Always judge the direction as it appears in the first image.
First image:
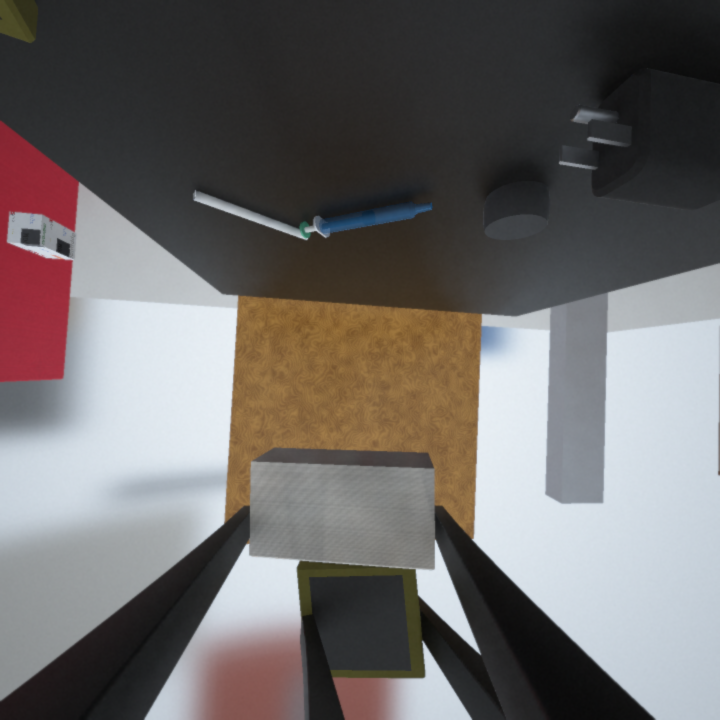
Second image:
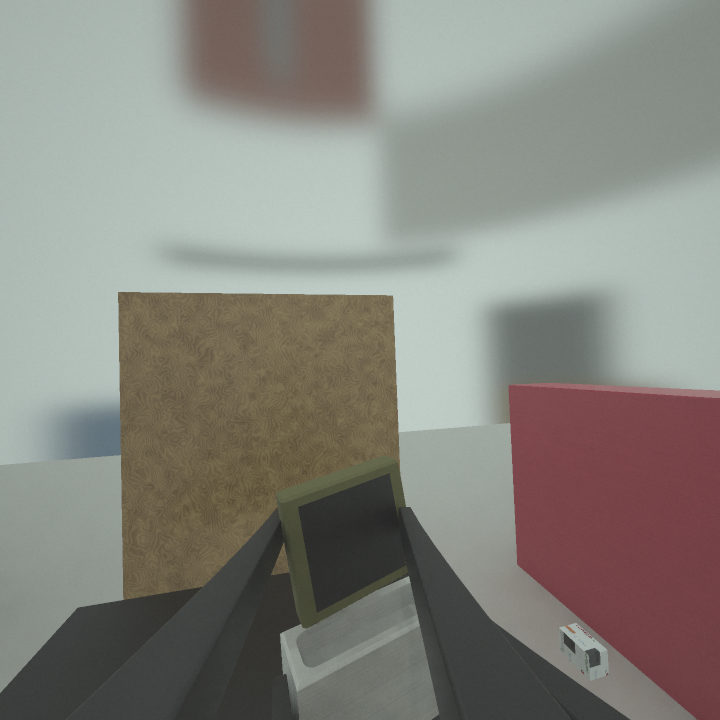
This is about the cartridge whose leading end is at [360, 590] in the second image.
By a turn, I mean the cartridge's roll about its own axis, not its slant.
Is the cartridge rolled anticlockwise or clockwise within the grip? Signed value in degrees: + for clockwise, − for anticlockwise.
26

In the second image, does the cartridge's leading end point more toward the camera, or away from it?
away
